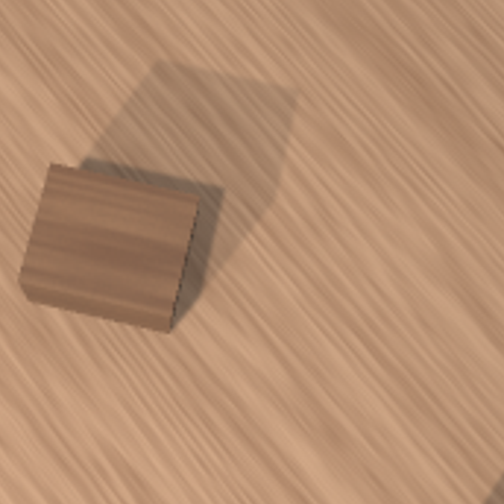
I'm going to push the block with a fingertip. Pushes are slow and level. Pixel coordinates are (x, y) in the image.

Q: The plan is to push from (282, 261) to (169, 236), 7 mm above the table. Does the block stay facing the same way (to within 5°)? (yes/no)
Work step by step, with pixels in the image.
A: In the image, it goes mostly left.
The center of mass is at (111, 250).
The push's line passes above the center of mass.
Pushing left, above the center of mass, turns it counterclockwise.
Answer: no
